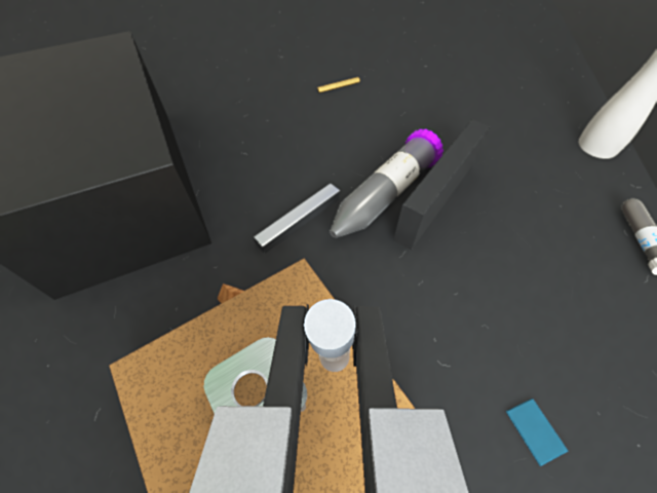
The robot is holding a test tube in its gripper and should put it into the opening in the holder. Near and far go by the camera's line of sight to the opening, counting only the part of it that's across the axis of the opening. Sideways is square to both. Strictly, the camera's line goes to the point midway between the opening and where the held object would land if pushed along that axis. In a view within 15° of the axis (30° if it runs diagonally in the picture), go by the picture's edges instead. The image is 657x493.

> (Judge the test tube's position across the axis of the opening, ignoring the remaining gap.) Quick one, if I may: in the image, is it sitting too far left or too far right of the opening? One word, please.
right
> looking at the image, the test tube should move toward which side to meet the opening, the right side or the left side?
the left side
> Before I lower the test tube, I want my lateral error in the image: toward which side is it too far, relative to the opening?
The right.
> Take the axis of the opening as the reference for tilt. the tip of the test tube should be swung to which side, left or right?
left
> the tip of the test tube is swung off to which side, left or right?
right
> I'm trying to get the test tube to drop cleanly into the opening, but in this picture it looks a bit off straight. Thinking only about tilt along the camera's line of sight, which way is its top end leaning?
Toward the camera
